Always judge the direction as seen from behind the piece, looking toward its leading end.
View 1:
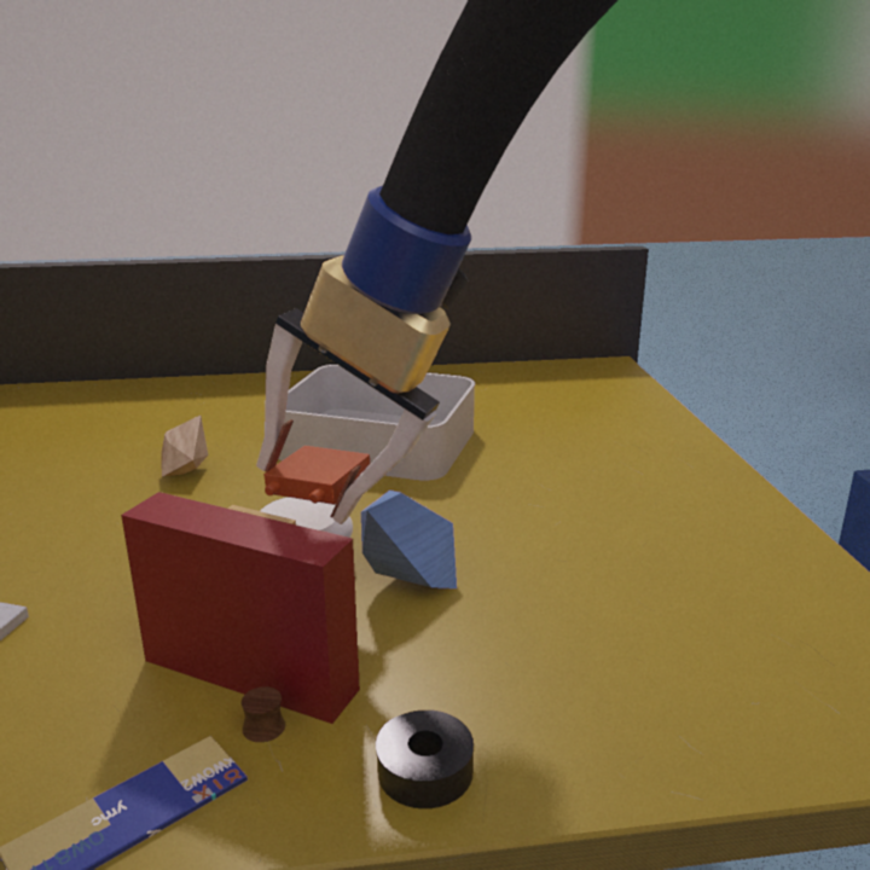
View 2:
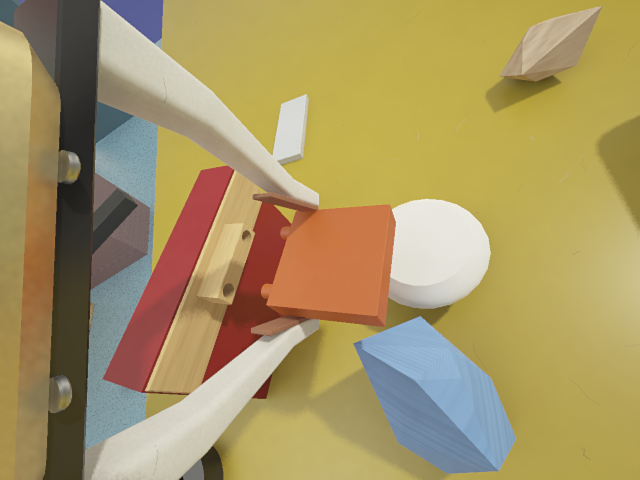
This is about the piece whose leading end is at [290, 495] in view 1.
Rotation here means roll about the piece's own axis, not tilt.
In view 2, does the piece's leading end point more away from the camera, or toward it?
Away
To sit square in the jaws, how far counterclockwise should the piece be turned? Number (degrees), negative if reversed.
29
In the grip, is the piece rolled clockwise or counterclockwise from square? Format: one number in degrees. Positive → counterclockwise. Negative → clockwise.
-29
